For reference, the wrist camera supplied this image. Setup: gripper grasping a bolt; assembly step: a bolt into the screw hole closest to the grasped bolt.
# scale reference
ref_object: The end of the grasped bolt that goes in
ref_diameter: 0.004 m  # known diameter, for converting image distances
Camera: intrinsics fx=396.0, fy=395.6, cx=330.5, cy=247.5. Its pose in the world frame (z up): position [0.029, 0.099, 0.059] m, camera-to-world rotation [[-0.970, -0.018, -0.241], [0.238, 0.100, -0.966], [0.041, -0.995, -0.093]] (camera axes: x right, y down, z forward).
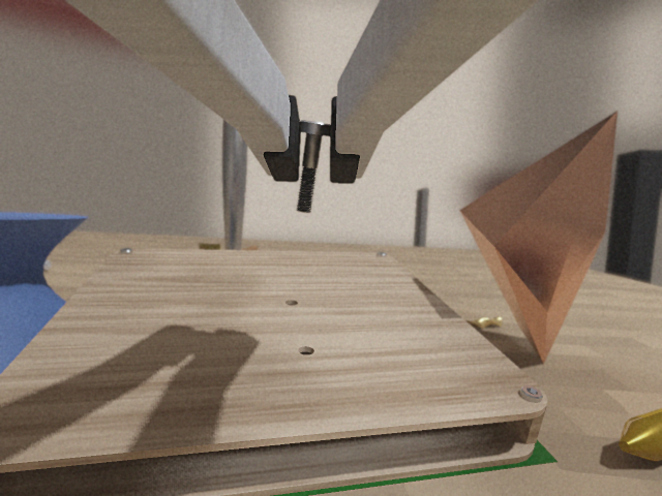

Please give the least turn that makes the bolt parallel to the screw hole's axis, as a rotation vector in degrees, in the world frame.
[-1, 4, -1]
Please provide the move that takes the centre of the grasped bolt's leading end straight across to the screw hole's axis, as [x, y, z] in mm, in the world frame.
[-3.3, 0.6, -0.1]
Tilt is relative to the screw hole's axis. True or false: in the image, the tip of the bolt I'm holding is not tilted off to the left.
False
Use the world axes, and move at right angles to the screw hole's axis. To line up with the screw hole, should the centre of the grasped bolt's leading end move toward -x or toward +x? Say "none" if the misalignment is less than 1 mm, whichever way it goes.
-x
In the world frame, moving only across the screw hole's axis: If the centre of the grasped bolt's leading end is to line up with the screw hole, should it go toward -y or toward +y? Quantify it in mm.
1 mm +y
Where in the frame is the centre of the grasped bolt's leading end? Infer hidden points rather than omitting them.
(303, 211)
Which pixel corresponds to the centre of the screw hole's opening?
(306, 350)
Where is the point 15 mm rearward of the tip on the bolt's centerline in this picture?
(312, 149)
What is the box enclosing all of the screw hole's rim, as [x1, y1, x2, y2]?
[298, 346, 314, 355]
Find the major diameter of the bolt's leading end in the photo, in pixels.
16
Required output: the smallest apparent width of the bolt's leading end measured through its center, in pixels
3
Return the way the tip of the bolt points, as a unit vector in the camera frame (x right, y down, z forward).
[-0.15, 0.95, 0.26]
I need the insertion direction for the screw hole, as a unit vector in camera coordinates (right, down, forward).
[-0.09, 0.95, 0.29]
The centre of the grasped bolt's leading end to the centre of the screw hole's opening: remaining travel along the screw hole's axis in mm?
38 mm
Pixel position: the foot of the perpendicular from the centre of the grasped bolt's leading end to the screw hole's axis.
(317, 212)
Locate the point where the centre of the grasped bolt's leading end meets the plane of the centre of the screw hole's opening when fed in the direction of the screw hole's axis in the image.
(293, 349)
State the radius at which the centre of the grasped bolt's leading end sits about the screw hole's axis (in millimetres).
3
